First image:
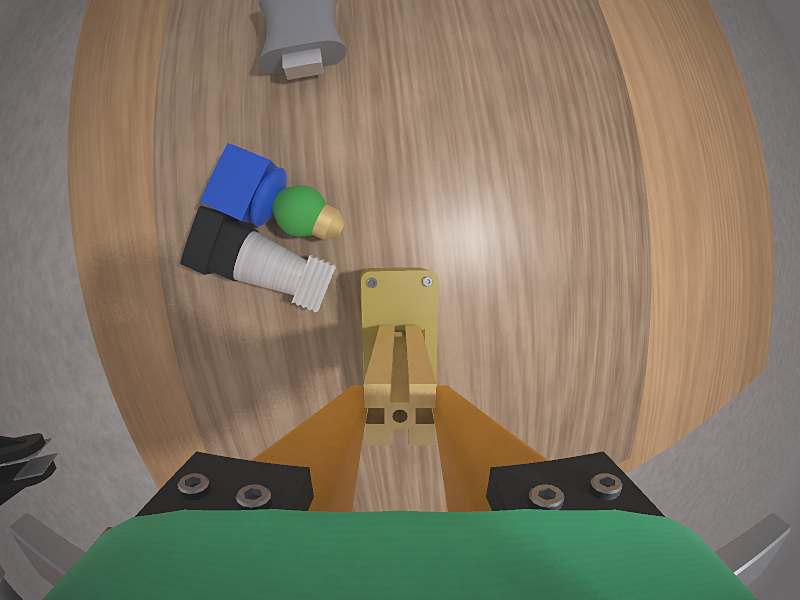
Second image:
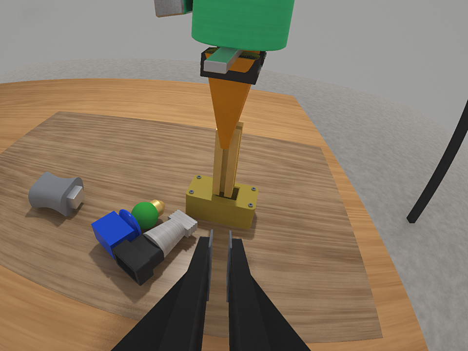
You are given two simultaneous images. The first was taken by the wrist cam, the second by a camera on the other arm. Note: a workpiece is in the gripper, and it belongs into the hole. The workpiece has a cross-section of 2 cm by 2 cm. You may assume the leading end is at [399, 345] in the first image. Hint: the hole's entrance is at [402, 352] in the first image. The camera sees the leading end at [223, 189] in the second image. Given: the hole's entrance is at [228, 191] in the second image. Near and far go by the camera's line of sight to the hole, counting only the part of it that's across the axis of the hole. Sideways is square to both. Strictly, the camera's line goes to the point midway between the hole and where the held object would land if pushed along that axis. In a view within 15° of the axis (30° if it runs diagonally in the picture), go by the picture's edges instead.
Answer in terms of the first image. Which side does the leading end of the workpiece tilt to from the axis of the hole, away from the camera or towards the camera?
Away

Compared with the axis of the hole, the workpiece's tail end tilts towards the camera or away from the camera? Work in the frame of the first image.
Towards

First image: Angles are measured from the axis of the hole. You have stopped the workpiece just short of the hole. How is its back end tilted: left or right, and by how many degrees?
Left, 6.6°

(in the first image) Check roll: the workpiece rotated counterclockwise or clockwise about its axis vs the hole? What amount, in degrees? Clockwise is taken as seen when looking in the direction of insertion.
Clockwise, 0.7°

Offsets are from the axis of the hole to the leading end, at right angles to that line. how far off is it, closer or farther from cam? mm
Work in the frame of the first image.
closer, 5.1 mm

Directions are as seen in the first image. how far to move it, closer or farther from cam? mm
farther, 5.1 mm
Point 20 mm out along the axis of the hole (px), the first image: [408, 364]
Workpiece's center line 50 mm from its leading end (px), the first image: [399, 382]
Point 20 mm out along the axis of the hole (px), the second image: [230, 176]
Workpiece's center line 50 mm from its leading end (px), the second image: [227, 150]
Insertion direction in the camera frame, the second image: [-0.14, 0.81, 0.57]
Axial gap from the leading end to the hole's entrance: 3.3 mm
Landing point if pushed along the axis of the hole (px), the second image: [223, 191]
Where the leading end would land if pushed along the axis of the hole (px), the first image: [399, 343]
